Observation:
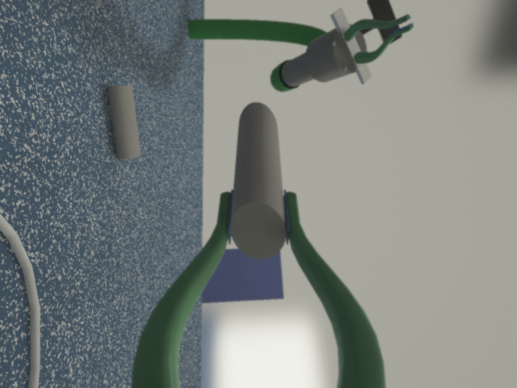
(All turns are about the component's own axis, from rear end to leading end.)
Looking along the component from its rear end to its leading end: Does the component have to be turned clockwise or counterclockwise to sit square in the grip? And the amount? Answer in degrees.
clockwise, 6°
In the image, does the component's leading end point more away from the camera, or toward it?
away
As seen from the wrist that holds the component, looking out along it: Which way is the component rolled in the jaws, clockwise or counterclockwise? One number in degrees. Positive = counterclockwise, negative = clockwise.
6
